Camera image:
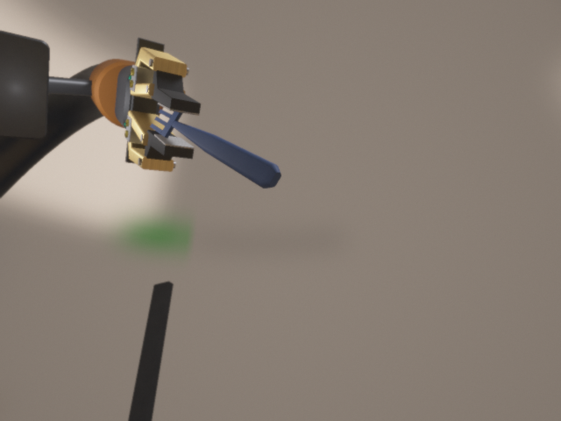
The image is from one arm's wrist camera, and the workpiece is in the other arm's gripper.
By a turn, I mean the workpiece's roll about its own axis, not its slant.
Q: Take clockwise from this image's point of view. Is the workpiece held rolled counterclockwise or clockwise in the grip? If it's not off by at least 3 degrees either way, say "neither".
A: Clockwise

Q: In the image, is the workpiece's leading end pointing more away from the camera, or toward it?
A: Toward

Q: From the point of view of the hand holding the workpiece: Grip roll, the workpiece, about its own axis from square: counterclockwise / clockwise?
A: Counterclockwise

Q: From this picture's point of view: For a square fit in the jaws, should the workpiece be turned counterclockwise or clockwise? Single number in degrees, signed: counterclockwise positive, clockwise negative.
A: +24
